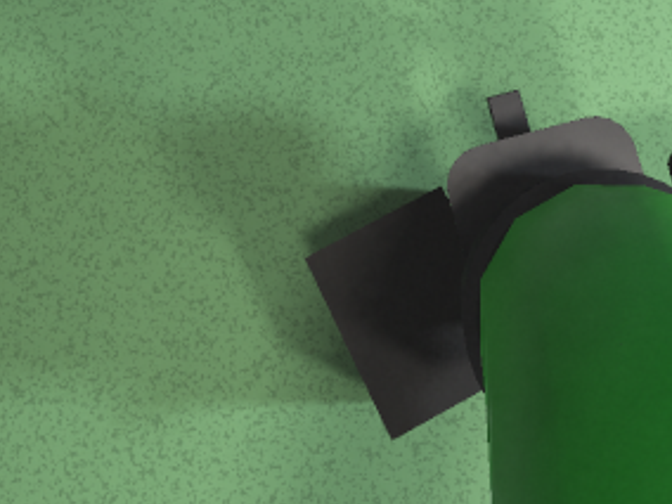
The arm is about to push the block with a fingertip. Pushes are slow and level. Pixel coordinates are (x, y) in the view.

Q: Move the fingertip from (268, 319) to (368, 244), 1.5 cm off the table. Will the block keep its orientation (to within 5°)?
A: No.
